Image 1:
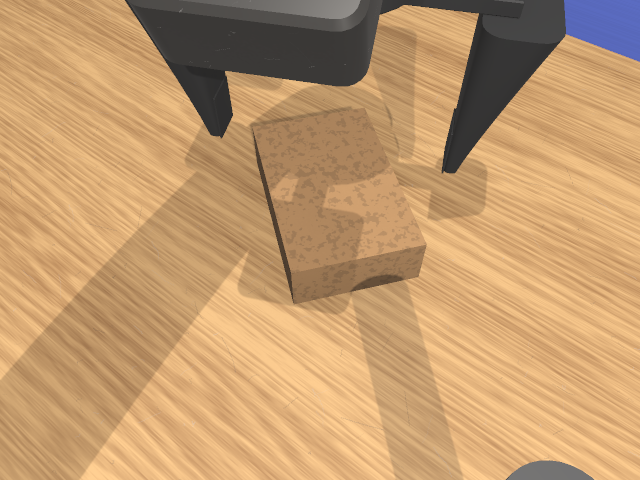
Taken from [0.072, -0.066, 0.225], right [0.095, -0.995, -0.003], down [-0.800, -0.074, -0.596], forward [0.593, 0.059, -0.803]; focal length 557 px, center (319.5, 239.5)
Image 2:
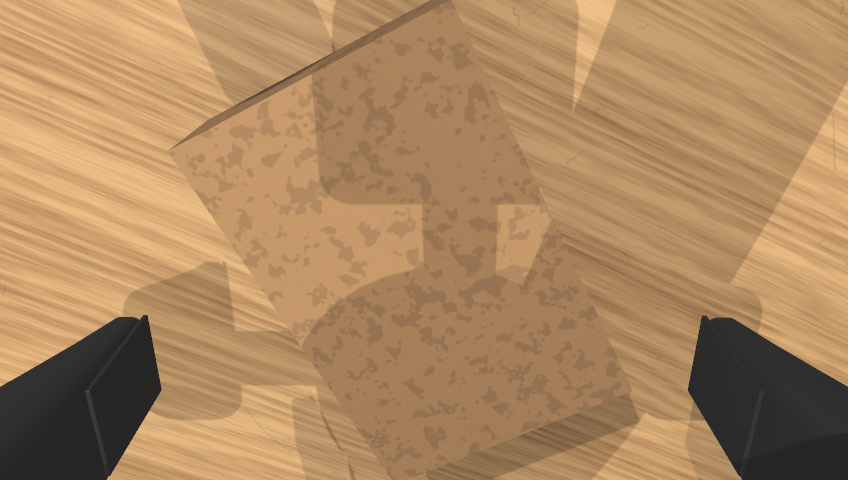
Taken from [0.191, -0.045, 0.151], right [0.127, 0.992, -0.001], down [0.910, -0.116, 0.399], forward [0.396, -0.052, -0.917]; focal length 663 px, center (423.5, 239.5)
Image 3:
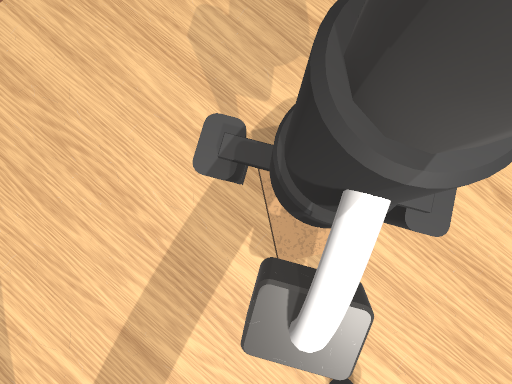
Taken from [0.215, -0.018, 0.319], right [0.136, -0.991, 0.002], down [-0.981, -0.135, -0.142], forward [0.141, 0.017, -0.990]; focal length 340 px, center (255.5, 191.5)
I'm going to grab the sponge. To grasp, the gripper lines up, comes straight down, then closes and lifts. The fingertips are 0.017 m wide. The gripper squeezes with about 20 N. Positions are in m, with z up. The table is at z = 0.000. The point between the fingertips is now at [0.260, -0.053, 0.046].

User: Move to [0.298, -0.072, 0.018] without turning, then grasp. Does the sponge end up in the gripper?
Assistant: No

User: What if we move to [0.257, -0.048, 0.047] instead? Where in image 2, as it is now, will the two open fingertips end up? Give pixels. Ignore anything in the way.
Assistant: [175, 340] and [726, 341]

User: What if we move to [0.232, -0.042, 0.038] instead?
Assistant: [185, 192] and [747, 192]
